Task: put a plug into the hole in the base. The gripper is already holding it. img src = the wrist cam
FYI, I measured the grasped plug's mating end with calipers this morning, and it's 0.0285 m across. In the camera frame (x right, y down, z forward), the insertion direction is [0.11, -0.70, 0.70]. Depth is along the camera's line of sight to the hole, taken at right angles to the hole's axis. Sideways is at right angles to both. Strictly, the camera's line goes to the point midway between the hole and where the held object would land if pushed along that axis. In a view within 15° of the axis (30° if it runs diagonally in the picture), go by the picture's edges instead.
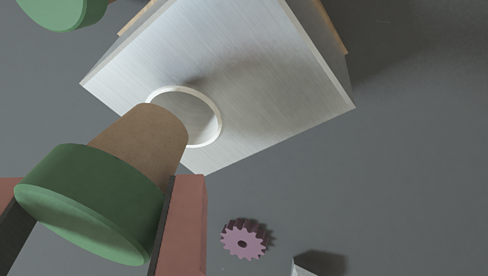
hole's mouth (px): [182, 120]
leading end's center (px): [160, 127]
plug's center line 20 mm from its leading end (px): [128, 169]
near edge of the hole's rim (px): [194, 95]
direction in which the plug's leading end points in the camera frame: [0.33, -0.71, 0.63]
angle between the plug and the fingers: 20 degrees
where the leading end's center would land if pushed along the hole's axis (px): [171, 103]

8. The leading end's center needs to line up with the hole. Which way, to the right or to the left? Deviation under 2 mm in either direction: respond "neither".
right

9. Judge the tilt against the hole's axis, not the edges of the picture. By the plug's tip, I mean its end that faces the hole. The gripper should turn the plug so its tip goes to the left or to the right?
So the tip goes to the left.

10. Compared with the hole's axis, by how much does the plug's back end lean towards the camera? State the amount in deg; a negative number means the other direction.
-9

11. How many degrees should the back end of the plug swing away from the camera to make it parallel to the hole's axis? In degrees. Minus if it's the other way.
-9

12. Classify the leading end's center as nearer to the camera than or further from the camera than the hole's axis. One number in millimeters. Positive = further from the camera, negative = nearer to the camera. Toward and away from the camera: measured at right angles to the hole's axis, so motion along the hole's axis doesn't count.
-6

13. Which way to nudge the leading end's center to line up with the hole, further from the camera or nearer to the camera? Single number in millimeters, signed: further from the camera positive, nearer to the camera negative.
6
